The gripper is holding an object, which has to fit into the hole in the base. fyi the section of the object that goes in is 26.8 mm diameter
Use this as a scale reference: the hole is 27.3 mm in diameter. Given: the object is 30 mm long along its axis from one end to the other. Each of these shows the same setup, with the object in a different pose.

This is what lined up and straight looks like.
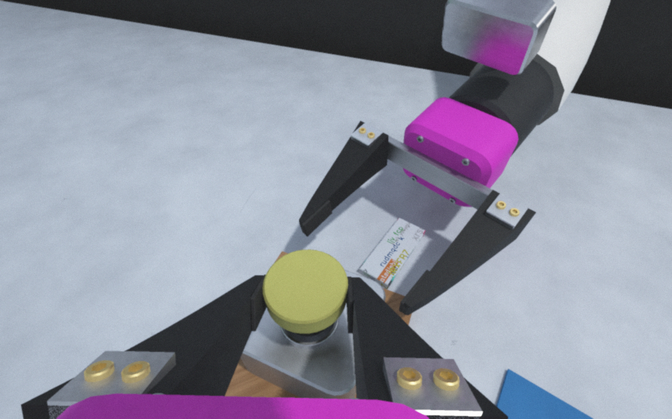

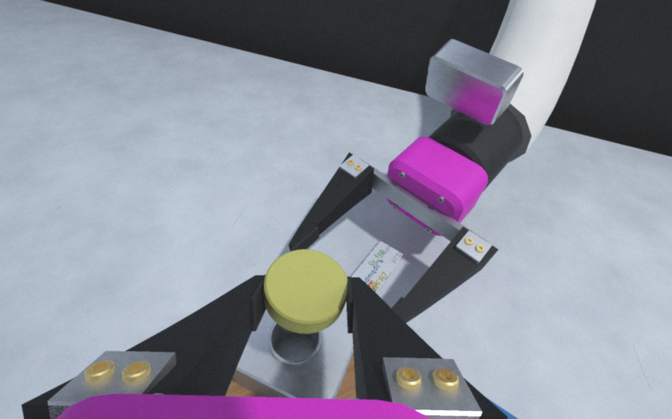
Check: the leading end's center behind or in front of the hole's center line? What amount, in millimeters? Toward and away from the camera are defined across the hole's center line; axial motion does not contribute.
in front, 1.2 mm
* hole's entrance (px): [295, 336]
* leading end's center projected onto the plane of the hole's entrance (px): [300, 338]

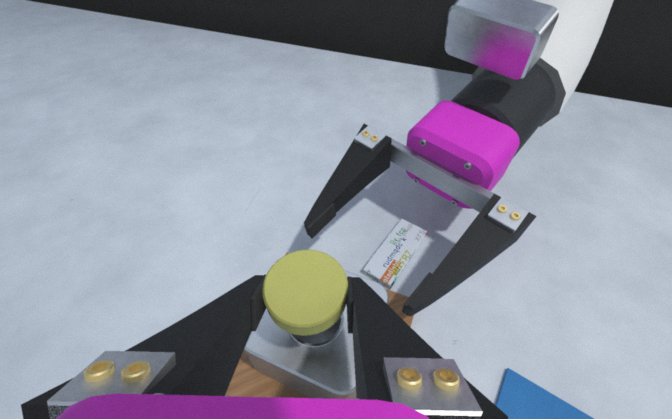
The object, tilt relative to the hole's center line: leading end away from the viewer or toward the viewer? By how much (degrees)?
away, 3°
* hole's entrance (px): [315, 317]
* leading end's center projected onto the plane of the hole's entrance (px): [310, 318]

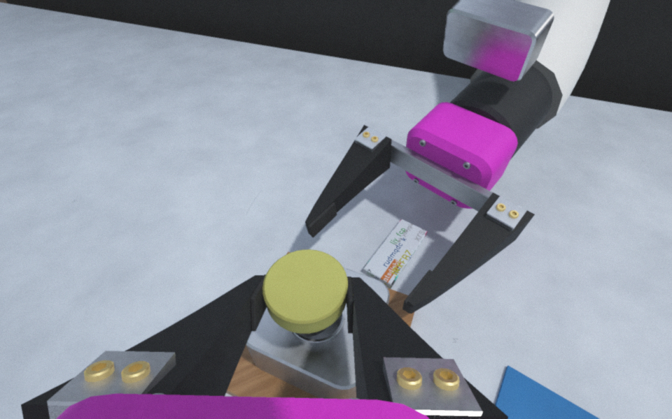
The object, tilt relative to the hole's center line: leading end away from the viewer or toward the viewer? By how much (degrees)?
0°
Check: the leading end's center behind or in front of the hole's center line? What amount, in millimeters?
in front, 3.4 mm
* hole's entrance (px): [316, 314]
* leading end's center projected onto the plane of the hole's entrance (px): [310, 321]

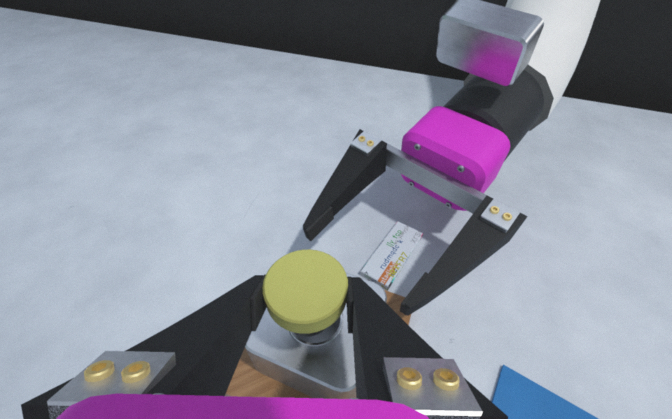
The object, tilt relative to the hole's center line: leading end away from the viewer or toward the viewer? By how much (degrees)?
0°
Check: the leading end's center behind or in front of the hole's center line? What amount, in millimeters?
in front, 3.4 mm
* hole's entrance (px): [315, 317]
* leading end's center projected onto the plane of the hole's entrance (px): [310, 324]

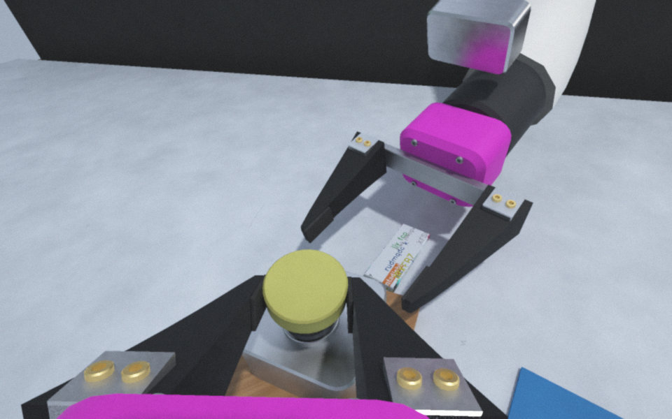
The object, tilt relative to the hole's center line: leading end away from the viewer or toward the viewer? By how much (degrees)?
away, 6°
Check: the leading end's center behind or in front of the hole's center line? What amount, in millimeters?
in front, 1.9 mm
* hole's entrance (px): [310, 314]
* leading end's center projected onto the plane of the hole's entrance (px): [309, 318]

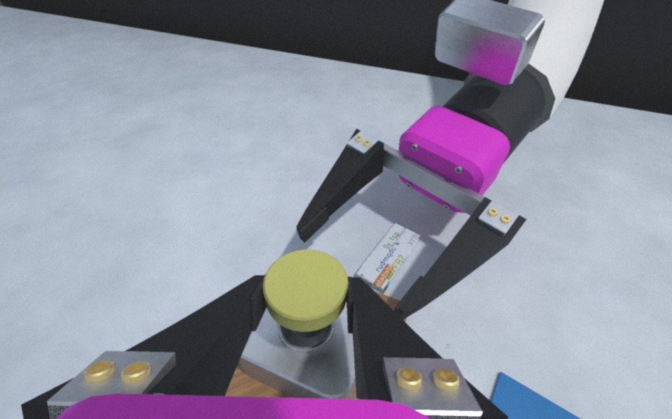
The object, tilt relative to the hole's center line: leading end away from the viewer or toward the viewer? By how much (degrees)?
toward, 3°
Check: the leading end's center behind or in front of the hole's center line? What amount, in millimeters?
in front, 1.5 mm
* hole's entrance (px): [306, 321]
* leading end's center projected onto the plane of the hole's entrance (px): [308, 323]

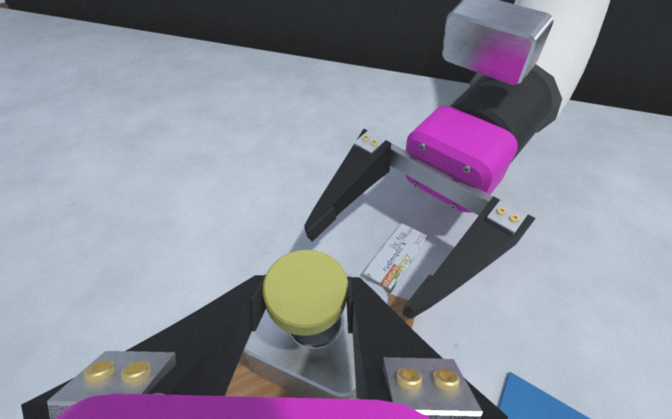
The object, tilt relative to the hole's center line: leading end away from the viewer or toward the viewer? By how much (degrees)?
away, 5°
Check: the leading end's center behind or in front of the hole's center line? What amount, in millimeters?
behind, 1.0 mm
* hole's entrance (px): [315, 319]
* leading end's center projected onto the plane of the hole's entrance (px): [307, 318]
